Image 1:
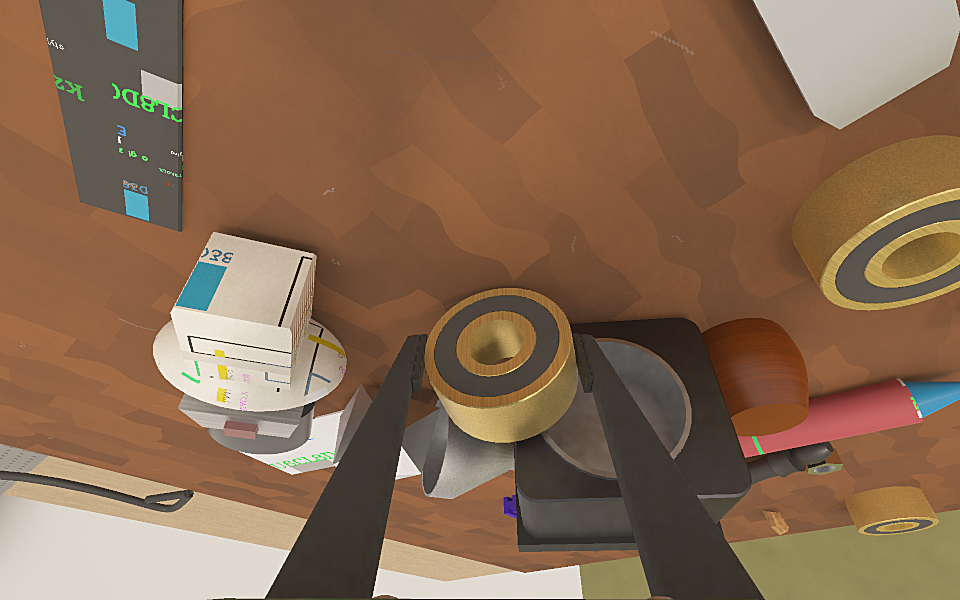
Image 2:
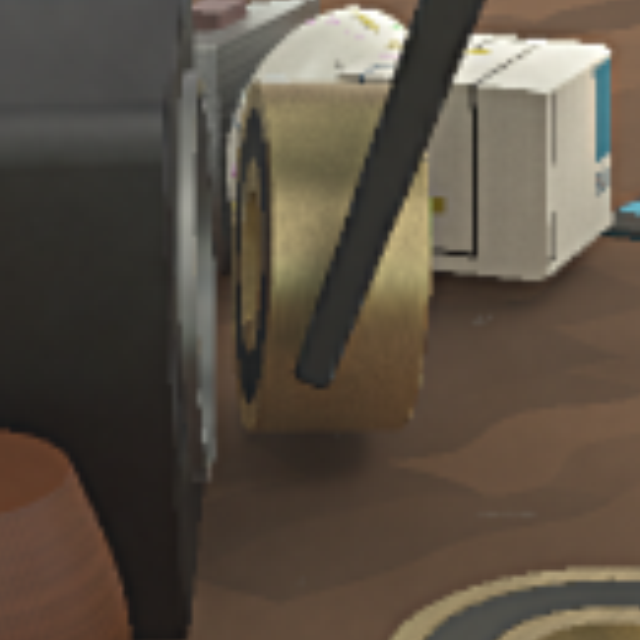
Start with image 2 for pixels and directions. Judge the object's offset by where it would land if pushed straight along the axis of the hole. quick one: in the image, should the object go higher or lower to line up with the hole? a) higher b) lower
b

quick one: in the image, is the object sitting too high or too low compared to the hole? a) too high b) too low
a

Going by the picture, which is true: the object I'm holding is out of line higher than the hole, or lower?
higher

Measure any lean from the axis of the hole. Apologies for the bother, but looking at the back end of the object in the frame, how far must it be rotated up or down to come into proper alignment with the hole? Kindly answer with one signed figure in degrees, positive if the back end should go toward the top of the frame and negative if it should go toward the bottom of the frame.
+2°

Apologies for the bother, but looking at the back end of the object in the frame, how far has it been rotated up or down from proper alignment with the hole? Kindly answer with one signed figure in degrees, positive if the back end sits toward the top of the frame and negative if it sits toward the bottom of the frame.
-2°

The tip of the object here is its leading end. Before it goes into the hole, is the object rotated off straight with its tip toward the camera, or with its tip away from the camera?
It's rotated with its tip toward the camera.

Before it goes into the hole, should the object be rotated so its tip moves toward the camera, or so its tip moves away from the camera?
It should be rotated so its tip moves away from the camera.

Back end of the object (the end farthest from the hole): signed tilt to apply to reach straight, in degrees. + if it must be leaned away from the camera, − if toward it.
-9°

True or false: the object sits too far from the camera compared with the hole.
True

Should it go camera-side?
Yes.

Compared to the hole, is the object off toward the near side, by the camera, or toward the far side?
Toward the far side, 31.2 mm.
